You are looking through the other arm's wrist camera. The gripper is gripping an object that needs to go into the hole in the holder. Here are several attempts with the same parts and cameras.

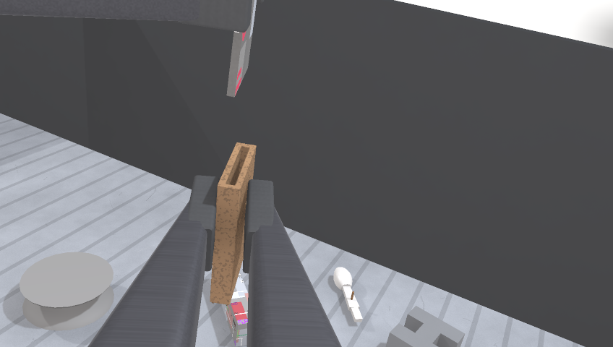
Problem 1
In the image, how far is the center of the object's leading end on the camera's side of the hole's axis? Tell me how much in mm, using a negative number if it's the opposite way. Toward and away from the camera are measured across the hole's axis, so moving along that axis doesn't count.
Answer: 0

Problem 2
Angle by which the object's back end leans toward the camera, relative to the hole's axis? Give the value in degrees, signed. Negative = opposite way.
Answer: 0

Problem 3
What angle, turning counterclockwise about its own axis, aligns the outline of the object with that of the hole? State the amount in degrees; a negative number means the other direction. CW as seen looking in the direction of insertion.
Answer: -2
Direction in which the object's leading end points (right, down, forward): [-0.18, 0.86, 0.49]

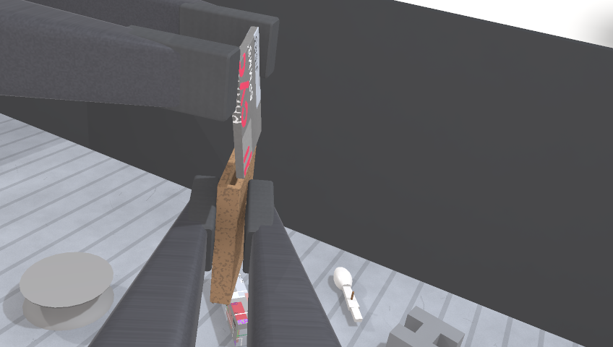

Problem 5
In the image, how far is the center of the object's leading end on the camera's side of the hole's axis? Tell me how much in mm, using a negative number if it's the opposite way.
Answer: 10

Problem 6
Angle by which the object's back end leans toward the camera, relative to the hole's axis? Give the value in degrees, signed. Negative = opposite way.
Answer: 7

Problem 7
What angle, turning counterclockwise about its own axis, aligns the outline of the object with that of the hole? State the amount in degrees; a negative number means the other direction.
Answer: 2
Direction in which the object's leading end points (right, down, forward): [-0.03, 0.80, 0.59]

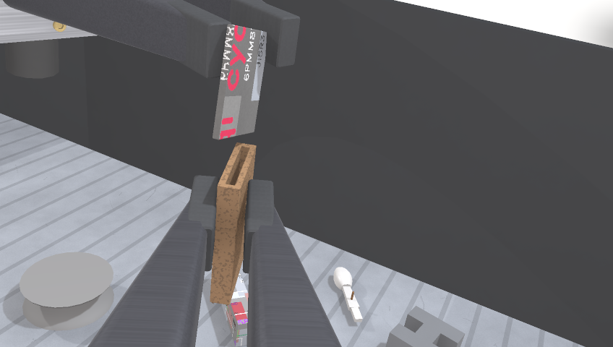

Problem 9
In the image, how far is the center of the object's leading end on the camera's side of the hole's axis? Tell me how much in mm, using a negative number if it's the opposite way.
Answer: -6

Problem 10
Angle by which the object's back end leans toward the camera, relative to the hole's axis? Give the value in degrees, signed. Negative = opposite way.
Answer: -16

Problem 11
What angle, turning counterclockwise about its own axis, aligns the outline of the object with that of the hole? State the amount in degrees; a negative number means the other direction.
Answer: 17
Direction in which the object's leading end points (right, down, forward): [-0.17, 0.96, 0.23]

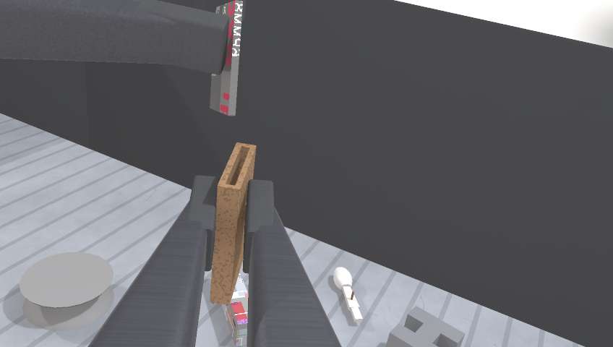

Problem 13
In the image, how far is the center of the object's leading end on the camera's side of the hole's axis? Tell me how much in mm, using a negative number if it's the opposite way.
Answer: -11

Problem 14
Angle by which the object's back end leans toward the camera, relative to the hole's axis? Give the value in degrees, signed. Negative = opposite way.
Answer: -19

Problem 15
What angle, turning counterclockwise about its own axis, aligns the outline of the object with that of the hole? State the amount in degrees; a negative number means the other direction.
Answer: -25
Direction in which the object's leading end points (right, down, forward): [-0.09, 0.98, 0.18]

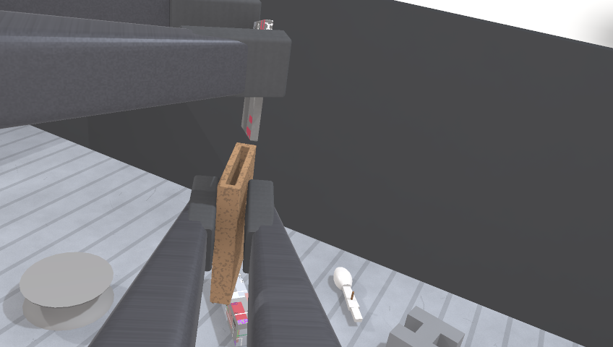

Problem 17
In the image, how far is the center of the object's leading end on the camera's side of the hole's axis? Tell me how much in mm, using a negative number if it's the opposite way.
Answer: 0

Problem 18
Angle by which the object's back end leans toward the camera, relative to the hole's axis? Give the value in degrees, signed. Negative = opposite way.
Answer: -17

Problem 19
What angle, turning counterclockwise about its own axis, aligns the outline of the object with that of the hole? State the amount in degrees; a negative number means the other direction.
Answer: -15
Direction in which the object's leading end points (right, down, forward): [-0.15, 0.97, 0.21]

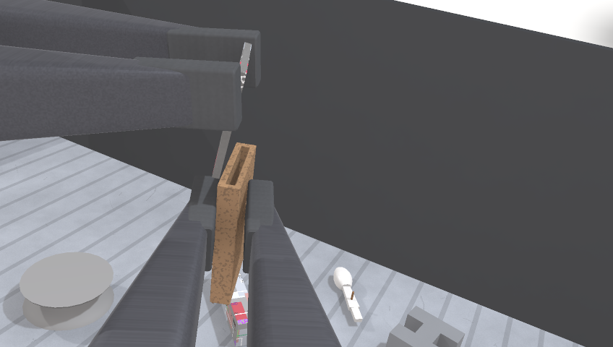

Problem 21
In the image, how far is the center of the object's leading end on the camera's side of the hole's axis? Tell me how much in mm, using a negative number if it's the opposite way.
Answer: 2

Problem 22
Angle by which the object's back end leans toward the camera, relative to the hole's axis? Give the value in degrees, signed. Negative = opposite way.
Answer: 2

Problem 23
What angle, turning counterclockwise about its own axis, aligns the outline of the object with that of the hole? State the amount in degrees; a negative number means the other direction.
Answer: -7
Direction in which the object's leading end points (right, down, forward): [-0.29, 0.83, 0.48]

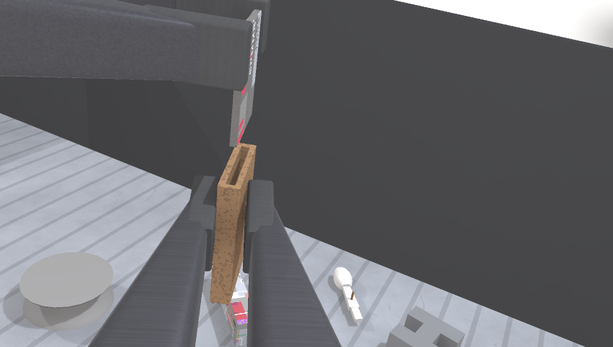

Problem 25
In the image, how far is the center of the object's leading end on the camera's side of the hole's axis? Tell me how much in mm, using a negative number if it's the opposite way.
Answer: 0

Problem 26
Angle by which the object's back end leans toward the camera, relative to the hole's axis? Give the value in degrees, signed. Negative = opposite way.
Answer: 0

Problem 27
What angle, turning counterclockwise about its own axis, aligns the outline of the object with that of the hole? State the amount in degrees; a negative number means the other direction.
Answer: 0
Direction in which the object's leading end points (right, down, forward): [-0.14, 0.86, 0.48]

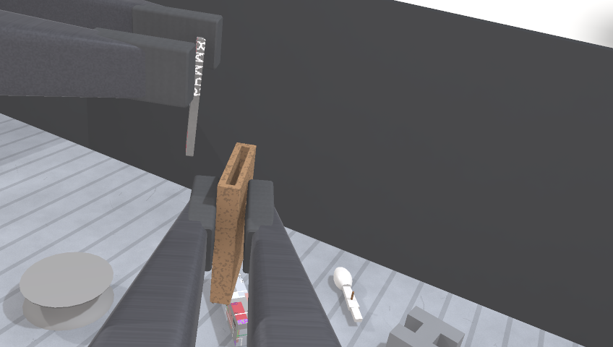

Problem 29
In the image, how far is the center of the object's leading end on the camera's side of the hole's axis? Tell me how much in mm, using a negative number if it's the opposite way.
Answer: -3

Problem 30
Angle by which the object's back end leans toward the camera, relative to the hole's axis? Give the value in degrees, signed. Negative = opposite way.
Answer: -15

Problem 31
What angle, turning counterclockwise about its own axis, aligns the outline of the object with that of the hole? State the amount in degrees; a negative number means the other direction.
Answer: -14
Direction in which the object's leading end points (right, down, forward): [-0.15, 0.96, 0.23]
